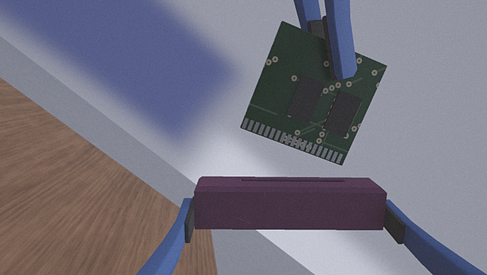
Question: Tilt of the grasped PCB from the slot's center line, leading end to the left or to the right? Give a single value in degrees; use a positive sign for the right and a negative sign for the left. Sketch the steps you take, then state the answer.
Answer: Leading end at (291, 147)
30 mm back along its center line: (326, 65)
If it were straight, that would be at (295, 59)
The difference has a component of 31.0 px to the right
At about 3.05 px/mm, that's 31.0 / 3.05 = 10.2 mm
Its rear end leans asin(10.2 / 30) = 20° that way, so its leading end points to the left
Answer: -20
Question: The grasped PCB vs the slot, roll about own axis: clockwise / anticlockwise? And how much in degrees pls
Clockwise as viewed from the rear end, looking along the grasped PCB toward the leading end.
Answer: 3 deg anticlockwise
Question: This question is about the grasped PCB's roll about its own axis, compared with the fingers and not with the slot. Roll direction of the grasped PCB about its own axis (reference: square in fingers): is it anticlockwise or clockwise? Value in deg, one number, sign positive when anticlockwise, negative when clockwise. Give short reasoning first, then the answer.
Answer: Across its leading end, its midline runs from (240, 127) to (340, 165)
Square in the fingers, that would run from (246, 133) to (329, 158)
So it's rolled about 23° clockwise
Answer: -23
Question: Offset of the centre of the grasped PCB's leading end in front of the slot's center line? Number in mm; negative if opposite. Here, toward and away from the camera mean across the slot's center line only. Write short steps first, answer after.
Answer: Leading end at (291, 147), slot at (292, 180)
Gap along the axis ≈ 14.8 mm
Pushed straight in, it lands at (289, 186)
Its miss has a component of 6.9 px toward the viewer
Scale that way ≈ 0.89 px/mm
Offset = 6.9 / 0.89 = 7.8 mm
Answer: 7.8
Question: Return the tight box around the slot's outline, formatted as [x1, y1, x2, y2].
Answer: [241, 178, 344, 181]
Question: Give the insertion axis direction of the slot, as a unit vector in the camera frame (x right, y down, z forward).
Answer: [-0.02, 0.98, 0.20]
